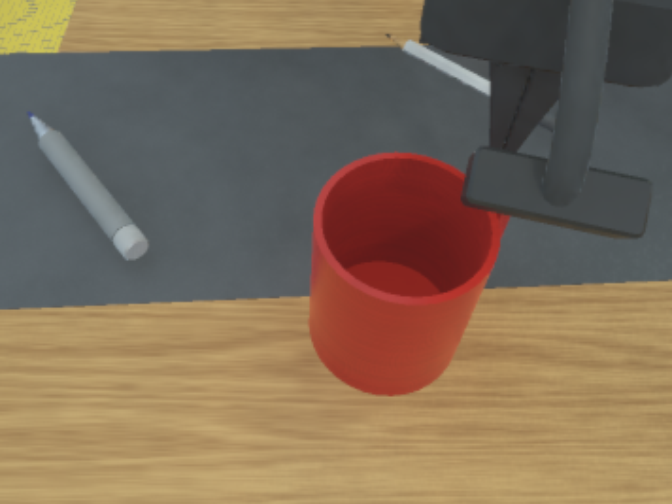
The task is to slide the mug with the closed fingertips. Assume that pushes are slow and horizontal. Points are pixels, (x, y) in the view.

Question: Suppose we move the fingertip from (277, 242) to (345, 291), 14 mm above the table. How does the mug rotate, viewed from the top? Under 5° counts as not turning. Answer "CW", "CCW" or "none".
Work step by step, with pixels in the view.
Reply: In the view, it goes mostly right.
The center of mass is at (401, 279). Projected to the push's height, it's at (395, 305).
The push's line passes below the center of mass.
Pushing right, below the center of mass, turns it counterclockwise.
Answer: CCW
